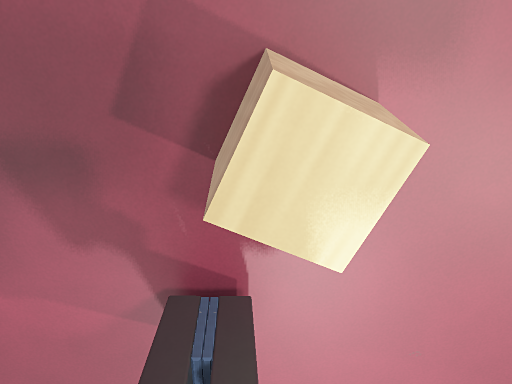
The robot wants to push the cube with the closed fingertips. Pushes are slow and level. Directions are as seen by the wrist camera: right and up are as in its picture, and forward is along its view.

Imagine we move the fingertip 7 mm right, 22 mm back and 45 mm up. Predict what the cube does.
It slides, and turns clockwise by about 15° (seen from above).
